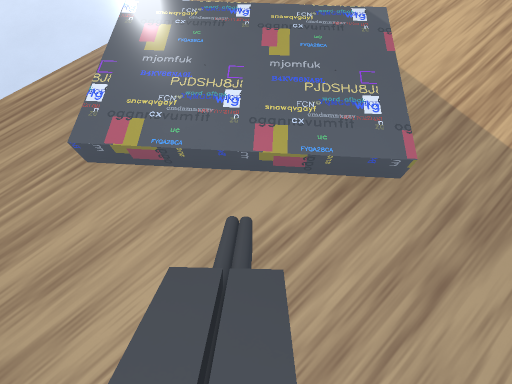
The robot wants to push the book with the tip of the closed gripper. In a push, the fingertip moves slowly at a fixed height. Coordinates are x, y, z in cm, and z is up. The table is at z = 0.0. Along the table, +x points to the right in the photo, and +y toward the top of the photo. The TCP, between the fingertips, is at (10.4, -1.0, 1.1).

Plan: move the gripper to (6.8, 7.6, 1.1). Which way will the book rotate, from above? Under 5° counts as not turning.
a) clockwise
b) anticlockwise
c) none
a

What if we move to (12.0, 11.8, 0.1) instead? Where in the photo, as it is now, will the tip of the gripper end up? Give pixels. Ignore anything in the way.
(266, 67)

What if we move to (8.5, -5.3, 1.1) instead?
(193, 330)

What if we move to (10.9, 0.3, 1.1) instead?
(249, 211)
